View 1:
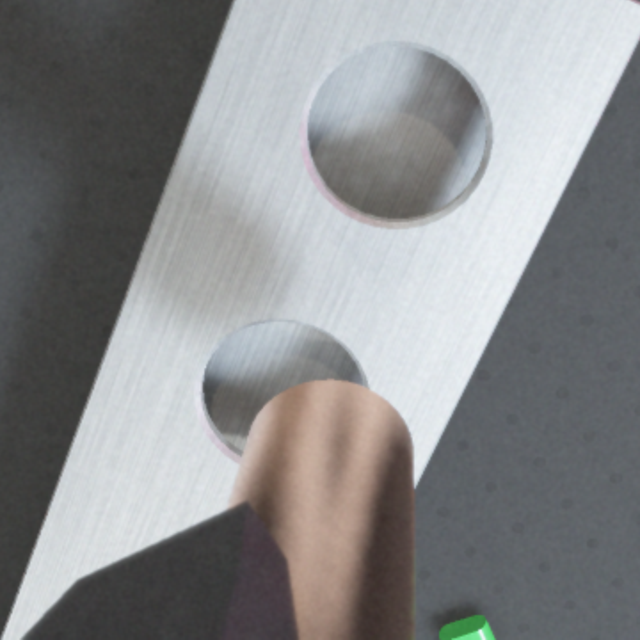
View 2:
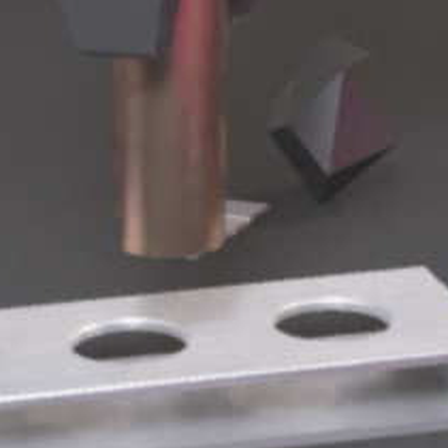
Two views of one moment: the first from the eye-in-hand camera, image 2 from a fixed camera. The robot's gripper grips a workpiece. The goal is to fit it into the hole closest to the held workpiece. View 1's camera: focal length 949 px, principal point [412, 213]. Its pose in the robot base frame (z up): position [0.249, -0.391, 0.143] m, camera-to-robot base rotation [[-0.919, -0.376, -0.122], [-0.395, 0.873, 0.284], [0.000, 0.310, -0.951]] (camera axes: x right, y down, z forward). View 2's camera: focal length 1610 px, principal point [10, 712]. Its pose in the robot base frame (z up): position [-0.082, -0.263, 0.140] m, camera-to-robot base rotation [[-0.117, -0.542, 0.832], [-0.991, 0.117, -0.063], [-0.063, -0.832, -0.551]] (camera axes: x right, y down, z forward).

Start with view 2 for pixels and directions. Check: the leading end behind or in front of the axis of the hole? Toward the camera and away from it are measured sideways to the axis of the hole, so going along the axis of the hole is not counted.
In front
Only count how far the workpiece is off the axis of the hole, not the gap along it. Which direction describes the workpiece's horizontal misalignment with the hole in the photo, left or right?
Right
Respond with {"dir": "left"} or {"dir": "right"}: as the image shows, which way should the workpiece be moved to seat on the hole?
{"dir": "left"}
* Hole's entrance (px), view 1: [282, 399]
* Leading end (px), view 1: [330, 455]
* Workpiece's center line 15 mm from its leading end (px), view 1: [319, 530]
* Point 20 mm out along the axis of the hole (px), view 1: [262, 476]
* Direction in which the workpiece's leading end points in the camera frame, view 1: [0.00, -0.31, 0.95]
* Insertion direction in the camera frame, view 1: [0.00, -0.31, 0.95]
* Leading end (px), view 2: [171, 240]
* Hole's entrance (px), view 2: [129, 340]
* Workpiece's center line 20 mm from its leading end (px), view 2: [170, 137]
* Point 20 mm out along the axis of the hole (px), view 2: [127, 245]
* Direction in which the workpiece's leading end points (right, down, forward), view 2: [0.06, 0.83, 0.55]
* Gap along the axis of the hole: 22.2 mm
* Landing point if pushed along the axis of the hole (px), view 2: [172, 347]
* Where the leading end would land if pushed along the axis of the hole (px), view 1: [342, 372]
